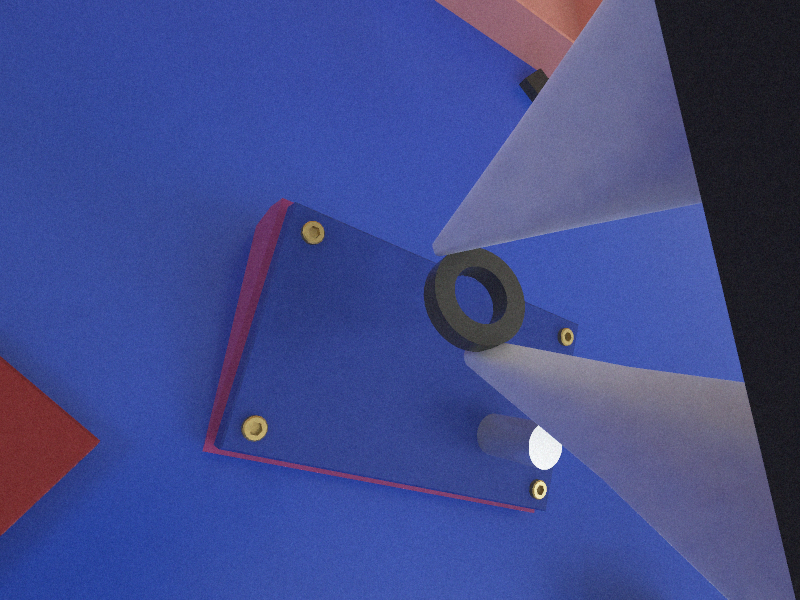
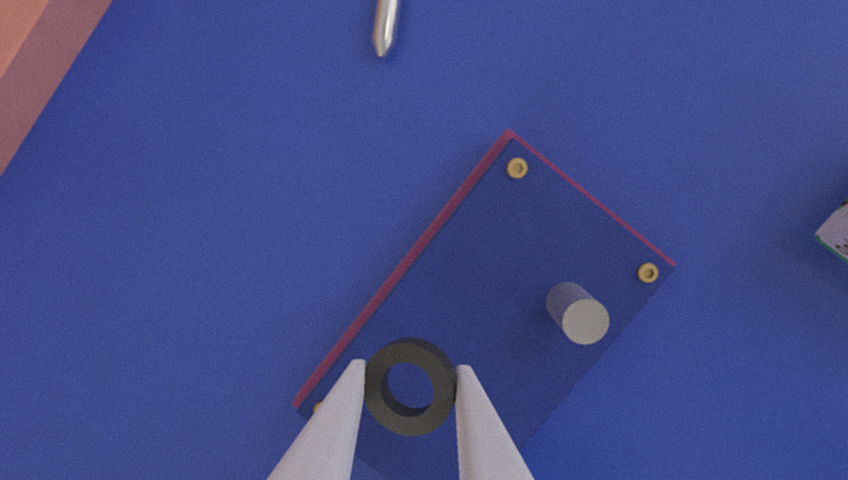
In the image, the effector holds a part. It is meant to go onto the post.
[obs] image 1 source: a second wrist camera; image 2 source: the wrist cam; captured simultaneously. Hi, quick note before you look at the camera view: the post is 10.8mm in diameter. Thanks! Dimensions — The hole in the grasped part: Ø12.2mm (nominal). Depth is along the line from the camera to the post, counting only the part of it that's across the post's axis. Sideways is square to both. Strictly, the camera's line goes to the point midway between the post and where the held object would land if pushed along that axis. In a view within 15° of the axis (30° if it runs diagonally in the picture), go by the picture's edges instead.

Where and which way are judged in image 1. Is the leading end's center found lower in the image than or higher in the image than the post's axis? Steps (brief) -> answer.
Leading end at [468, 303], post at [545, 445]
Gap along the axis ≈ 5.3 mm
Pushed straight on, it lands at [453, 304]
Its miss has a component of 132.6 px toward the top of the picture
Scale that way ≈ 4.49 px/mm
Offset = 132.6 / 4.49 = 29.5 mm
Answer: higher
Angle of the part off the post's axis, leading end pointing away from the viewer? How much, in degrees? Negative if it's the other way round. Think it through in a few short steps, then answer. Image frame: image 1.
Leading end at [468, 303]
10 mm back along its center line: [495, 286]
If it were straight, that would be at [500, 299]
The difference has a component of 4.4 px toward the viewer
At about 4.12 px/mm, that's 4.4 / 4.12 = 1.1 mm
Its back end leans asin(1.1 / 10) = 6° that way, so its leading end points away from the viewer
Answer: 6
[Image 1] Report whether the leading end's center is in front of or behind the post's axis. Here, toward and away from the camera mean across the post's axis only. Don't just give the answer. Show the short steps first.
Image 1: leading end at [468, 303], post at [545, 445]
Image 2: leading end at [413, 382], post at [585, 321]
Let g be the gap along the axis, d the offset away from image 1's camera, and s the offset downward in image 1
s ≈ -29.5 mm
In image 1 it looks -19.5 mm out along the axis: 0.72 g + 0.69 d + 0.11 s = -19.5
In image 2 it looks -37.2 mm across the axis (right is positive): 0.95 d + 0.31 s = -37.2
Solving: g = 5.7 mm, d = -29.5 mm
Answer: in front
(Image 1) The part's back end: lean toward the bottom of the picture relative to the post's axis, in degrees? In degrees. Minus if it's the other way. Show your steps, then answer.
Leading end at [468, 303]
10 mm back along its center line: [495, 286]
If it were straight, that would be at [500, 299]
The difference has a component of 13.2 px toward the top of the picture
At about 5.19 px/mm, that's 13.2 / 5.19 = 2.5 mm
Its back end leans asin(2.5 / 10) = 14° that way, so its leading end points toward the bottom of the picture
Answer: -14
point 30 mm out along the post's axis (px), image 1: [664, 472]
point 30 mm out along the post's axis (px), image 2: [629, 367]
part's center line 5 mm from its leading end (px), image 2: [406, 389]
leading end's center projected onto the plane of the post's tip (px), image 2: [413, 373]
